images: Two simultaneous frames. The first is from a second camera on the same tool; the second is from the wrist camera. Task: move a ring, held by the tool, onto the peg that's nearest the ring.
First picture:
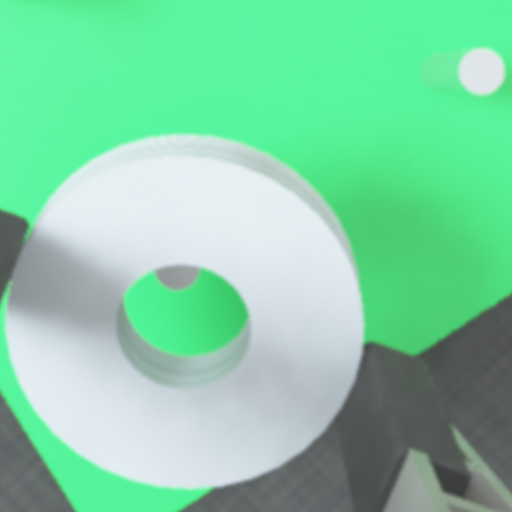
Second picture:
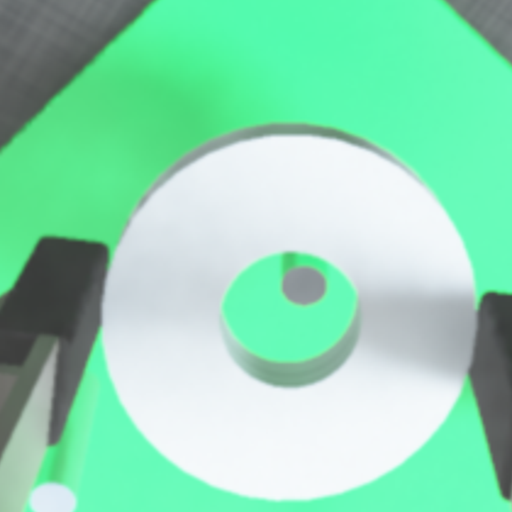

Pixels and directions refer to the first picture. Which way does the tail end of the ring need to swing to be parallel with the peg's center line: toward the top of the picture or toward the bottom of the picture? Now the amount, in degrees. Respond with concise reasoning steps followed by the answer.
Leading end at [188, 296]
10 mm back along its center line: [183, 327]
If it were straight, that would be at [190, 308]
The difference has a component of 19.0 px toward the bottom of the picture
At about 7.34 px/mm, that's 19.0 / 7.34 = 2.6 mm
Its tail end leans asin(2.6 / 10) = 15° that way, so its leading end points toward the top of the picture
Final answer: 15° up
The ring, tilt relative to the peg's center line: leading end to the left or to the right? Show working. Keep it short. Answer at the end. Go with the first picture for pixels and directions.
Leading end at [188, 296]
10 mm back along its center line: [183, 327]
If it were straight, that would be at [190, 308]
The difference has a component of 7.2 px to the left
At about 7.3 px/mm, that's 7.2 / 7.3 = 1.0 mm
Its tail end leans asin(1.0 / 10) = 6° that way, so its leading end points to the right
Final answer: Right
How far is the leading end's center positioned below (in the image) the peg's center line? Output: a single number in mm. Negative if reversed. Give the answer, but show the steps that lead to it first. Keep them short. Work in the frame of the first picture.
Leading end at [188, 296], peg at [176, 267]
Gap along the axis ≈ 6.9 mm
Pushed straight on, it lands at [186, 289]
Its miss has a component of 22.5 px toward the bottom of the picture
Scale that way ≈ 6.72 px/mm
Offset = 22.5 / 6.72 = 3.3 mm
Final answer: +3.3
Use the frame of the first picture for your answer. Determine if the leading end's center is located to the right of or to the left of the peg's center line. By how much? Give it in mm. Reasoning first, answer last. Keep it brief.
Leading end at [188, 296], peg at [176, 267]
Gap along the axis ≈ 6.9 mm
Pushed straight on, it lands at [186, 289]
Its miss has a component of 9.9 px to the right
Scale that way ≈ 6.69 px/mm
Offset = 9.9 / 6.69 = 1.5 mm
Final answer: 1.5 mm right
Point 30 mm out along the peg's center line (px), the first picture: [182, 299]
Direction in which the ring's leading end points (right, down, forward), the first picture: [0.05, -0.23, 0.97]
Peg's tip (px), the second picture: [304, 286]
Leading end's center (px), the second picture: [288, 296]
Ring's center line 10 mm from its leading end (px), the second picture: [290, 320]
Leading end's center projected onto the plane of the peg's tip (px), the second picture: [288, 268]
